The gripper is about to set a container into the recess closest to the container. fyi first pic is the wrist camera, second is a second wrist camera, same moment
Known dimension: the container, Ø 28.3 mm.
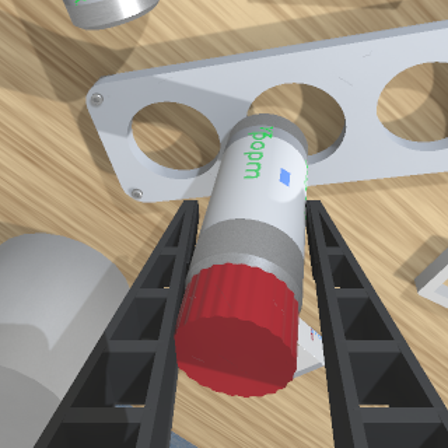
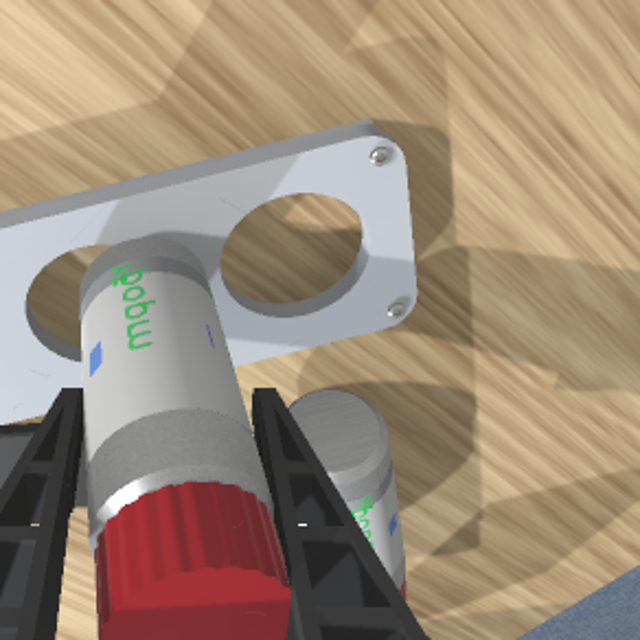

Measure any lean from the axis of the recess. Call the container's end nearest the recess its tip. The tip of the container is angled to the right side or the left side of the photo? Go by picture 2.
It is angled to the left side.
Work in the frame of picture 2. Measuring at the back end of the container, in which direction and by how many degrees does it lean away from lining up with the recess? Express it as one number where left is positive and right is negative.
-2°
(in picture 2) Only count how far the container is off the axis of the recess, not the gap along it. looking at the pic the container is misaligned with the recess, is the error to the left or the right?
to the right
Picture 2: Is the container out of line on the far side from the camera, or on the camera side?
On the camera side, 6.9 mm.
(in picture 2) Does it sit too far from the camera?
No.
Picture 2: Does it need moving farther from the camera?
Yes.
